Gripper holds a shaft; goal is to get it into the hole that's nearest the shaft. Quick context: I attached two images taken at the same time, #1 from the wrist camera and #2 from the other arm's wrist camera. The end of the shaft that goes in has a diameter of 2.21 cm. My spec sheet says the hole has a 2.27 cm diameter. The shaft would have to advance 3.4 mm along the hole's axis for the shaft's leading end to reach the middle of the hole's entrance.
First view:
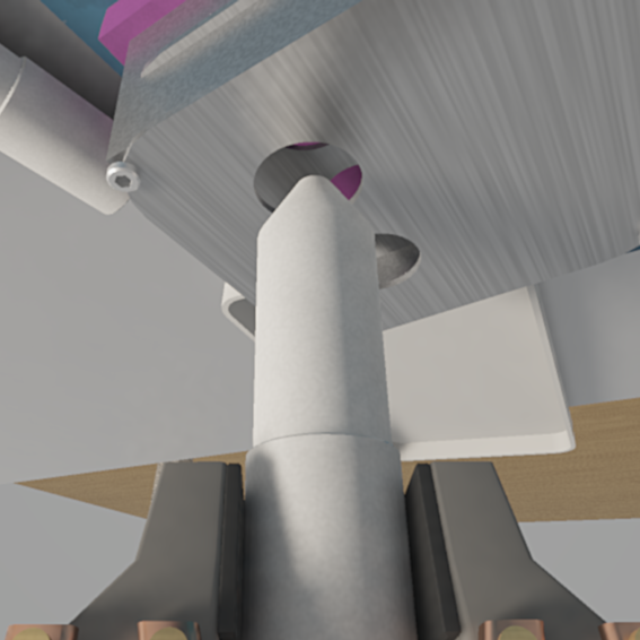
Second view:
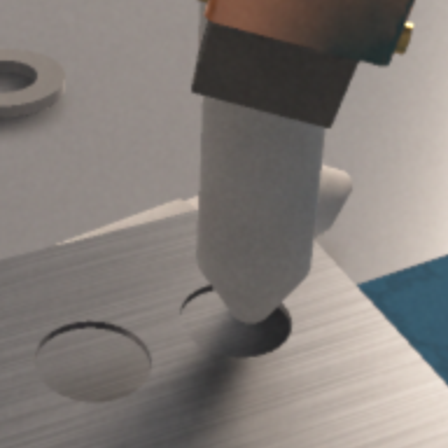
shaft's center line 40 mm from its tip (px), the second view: (262, 143)
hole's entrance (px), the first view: (308, 184)
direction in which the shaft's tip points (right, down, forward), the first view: [0.00, -0.89, 0.45]
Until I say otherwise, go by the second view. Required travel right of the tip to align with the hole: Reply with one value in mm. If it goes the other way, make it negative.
-3
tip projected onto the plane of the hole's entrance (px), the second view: (248, 324)
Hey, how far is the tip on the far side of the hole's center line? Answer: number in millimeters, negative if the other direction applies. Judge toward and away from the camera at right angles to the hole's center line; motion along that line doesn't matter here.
-1
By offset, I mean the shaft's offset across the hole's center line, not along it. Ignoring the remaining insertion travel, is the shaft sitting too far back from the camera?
No.
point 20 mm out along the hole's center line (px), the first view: (311, 262)
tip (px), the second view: (250, 311)
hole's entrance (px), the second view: (235, 319)
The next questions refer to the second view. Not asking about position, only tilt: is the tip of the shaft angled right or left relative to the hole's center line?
right
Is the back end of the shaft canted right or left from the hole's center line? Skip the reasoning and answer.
left
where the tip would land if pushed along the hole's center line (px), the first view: (313, 175)
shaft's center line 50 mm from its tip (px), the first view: (321, 426)
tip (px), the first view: (314, 188)
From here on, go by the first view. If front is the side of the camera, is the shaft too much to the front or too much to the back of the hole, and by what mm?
Too much to the front, 2 mm.
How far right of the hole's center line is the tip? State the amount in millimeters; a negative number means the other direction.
1
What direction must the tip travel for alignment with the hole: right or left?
left
